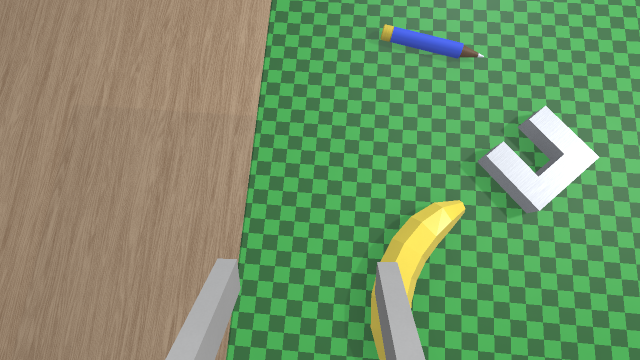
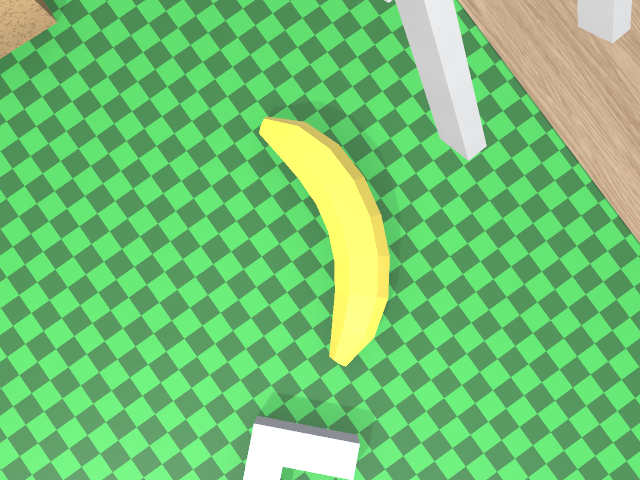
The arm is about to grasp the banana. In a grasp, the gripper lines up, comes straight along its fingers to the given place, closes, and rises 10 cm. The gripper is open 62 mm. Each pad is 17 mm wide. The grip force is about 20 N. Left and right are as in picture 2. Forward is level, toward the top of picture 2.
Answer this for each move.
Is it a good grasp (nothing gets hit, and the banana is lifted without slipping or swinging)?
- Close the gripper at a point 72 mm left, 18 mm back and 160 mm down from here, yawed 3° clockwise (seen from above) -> Yes
